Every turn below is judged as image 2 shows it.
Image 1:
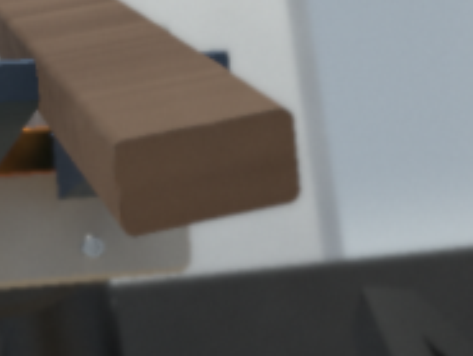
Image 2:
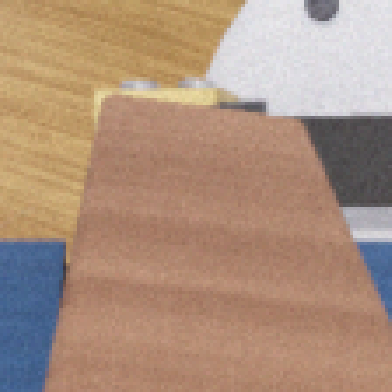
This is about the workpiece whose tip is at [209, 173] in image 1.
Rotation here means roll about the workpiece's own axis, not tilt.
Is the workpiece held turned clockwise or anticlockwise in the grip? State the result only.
Clockwise
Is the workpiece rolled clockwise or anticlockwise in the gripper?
Clockwise
